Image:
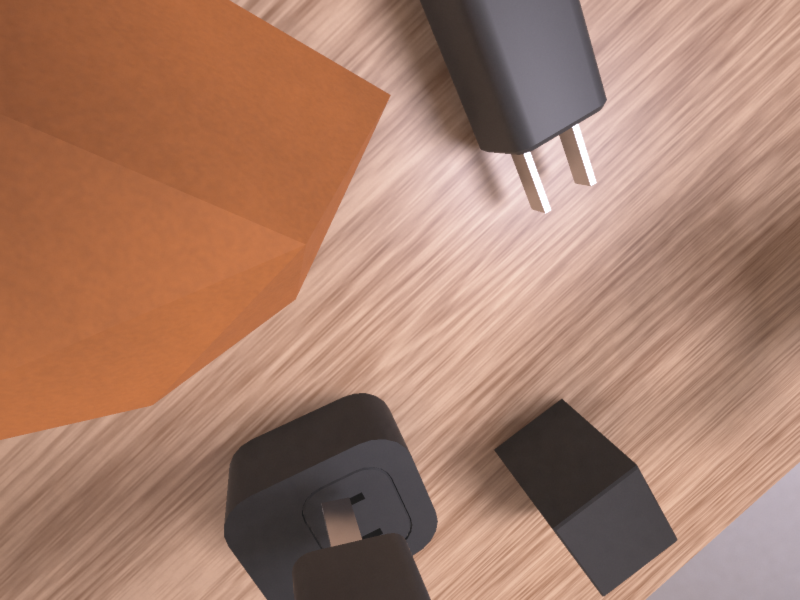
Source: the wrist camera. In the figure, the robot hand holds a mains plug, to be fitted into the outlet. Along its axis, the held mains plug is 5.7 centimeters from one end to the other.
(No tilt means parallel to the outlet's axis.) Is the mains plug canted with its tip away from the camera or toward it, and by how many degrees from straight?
Tip away from the camera, 3°

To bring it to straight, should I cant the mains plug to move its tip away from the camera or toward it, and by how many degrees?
Tip toward the camera, 3°

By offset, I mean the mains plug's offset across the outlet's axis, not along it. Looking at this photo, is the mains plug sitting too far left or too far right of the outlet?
It's sitting too far left.

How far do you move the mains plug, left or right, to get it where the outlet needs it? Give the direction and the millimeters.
5.5 mm right

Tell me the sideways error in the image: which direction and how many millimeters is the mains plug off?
Left, 5.5 mm

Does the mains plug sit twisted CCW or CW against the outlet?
It sits twisted 20° CW.

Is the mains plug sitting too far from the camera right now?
No

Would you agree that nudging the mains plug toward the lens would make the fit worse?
Yes

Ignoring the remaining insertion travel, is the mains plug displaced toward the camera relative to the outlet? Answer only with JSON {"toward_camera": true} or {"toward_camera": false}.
{"toward_camera": true}

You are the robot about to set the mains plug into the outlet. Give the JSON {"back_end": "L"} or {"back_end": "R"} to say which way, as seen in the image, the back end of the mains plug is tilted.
{"back_end": "R"}

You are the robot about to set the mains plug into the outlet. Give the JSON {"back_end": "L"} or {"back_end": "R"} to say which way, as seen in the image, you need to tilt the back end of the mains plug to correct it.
{"back_end": "L"}

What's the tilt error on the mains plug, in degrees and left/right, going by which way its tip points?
2° left
